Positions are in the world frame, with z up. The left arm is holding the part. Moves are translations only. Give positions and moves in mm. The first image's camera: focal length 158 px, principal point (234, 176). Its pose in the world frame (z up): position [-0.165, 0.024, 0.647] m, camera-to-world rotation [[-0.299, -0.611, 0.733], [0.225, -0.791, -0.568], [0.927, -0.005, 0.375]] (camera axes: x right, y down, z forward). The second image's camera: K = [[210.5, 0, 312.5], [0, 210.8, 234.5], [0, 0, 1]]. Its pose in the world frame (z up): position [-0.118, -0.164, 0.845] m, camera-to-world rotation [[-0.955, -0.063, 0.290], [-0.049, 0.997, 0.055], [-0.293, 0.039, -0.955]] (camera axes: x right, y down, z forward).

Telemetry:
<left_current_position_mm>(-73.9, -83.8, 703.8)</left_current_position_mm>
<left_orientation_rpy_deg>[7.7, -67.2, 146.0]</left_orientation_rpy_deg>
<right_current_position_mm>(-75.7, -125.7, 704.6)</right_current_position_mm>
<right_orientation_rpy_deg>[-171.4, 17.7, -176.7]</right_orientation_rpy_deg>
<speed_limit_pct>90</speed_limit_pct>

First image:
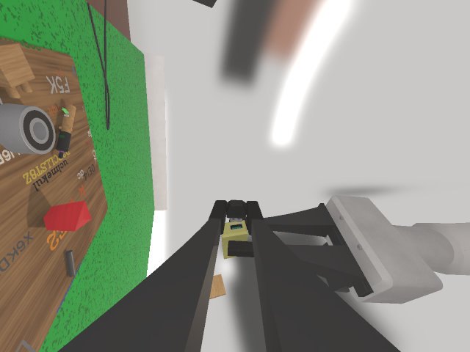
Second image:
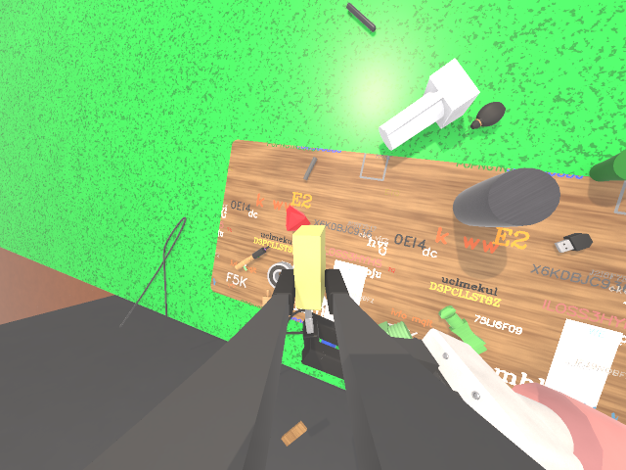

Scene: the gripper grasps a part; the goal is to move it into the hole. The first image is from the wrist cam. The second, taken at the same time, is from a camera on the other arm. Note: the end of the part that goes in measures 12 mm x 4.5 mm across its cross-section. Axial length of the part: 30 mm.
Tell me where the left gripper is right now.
(-73.9, -83.8, 703.8)

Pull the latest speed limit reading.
90%

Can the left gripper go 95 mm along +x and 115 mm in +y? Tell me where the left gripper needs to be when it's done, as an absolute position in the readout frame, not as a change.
(21.1, 31.2, 703.8)

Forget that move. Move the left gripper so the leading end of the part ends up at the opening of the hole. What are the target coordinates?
(-75.7, -92.6, 705.6)
